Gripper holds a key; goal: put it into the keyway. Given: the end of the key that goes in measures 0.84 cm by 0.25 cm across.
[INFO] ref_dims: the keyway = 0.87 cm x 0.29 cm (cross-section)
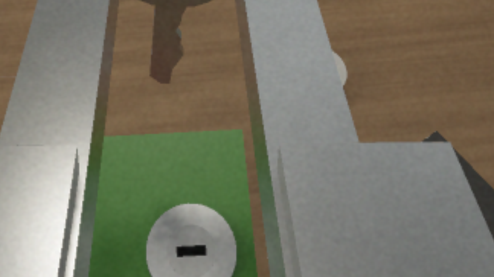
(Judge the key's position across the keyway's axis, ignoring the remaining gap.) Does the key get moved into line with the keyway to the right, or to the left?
right
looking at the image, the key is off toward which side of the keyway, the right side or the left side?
the left side
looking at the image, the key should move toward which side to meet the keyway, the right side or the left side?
the right side
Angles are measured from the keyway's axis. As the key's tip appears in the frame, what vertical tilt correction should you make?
Tip tilted up
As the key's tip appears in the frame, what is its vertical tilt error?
Tip tilted down
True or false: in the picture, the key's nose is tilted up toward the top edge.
False
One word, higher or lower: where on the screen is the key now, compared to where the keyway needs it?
higher
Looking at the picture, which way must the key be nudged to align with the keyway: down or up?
Down
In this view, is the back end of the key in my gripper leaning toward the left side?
No
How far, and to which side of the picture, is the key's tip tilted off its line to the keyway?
4° to the left
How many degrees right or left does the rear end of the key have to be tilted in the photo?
4° left.
